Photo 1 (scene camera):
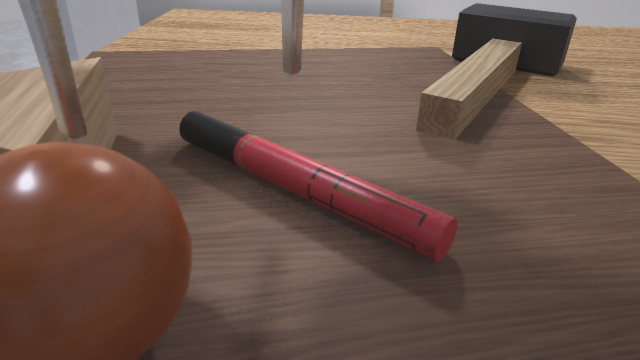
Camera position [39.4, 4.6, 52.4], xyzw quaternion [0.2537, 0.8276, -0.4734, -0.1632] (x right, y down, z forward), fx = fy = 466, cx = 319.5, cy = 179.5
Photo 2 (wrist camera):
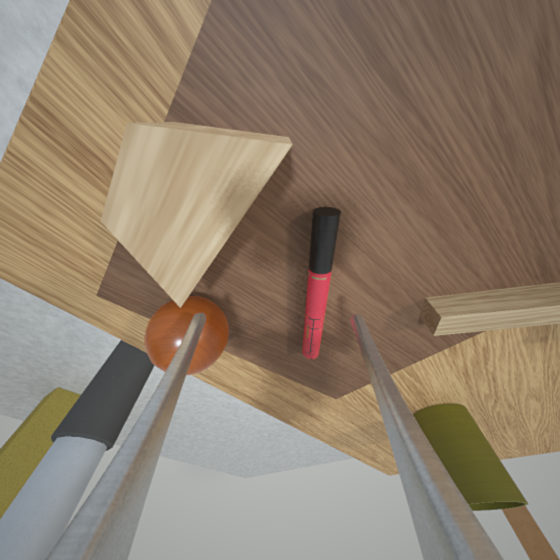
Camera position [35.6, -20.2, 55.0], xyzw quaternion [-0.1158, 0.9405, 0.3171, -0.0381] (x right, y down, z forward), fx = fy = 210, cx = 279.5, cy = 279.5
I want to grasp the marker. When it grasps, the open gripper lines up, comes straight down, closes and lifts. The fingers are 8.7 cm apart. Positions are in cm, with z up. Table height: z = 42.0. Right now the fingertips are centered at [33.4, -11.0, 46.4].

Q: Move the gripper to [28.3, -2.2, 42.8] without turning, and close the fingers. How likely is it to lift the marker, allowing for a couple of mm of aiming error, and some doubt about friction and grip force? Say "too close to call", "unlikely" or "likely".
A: unlikely

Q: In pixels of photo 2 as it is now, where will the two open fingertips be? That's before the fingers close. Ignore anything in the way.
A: [264, 356] and [349, 357]

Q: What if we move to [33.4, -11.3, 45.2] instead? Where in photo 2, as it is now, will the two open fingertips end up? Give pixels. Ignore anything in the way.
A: [211, 300] and [347, 301]

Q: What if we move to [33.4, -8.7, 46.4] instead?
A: [204, 340] and [335, 341]
